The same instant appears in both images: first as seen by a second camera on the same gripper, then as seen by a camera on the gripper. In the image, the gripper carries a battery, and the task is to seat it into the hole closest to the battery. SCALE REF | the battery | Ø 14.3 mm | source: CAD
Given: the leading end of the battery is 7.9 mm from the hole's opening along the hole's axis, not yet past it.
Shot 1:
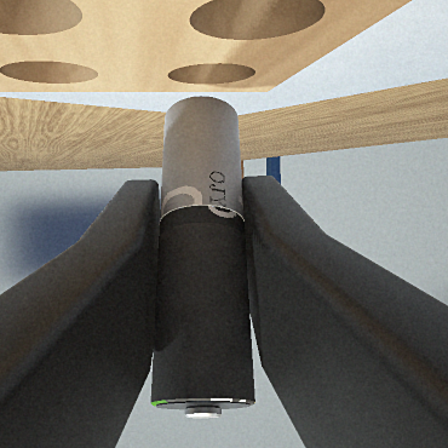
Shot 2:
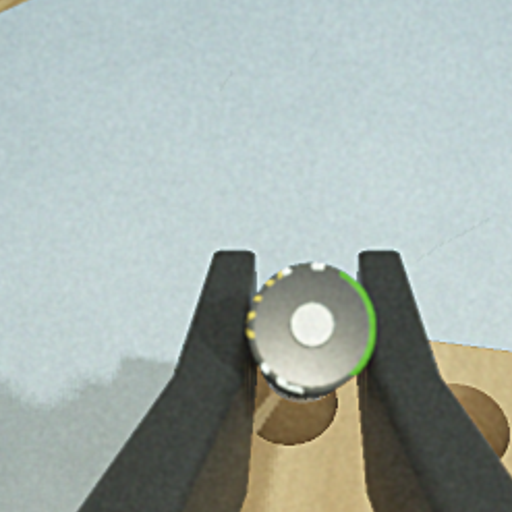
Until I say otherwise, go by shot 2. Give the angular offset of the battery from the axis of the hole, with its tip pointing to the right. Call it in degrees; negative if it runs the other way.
-1
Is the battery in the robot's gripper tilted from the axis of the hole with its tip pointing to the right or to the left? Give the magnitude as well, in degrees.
1° left
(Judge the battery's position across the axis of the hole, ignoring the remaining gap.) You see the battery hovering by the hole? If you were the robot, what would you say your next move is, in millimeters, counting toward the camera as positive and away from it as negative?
+3.0 mm
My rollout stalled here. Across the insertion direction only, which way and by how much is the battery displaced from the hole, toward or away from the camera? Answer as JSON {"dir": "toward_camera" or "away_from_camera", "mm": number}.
{"dir": "away_from_camera", "mm": 3.0}
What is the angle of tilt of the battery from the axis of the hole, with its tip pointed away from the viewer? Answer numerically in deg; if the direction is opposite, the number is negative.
+32
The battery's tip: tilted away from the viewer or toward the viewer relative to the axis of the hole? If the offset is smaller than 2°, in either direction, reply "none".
Away
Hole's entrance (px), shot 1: x=211, y=74
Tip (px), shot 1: x=201, y=119
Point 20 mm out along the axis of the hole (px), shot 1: x=215, y=181
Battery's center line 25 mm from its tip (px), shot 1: x=202, y=237
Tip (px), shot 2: x=302, y=358
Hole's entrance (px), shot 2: x=289, y=401
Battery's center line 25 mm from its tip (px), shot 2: x=306, y=345
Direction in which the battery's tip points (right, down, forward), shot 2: [-0.03, 0.33, 0.94]
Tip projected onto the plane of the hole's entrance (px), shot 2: x=302, y=385
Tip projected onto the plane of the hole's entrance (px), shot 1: x=200, y=78
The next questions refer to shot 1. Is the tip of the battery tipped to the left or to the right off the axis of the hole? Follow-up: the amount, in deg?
1° right
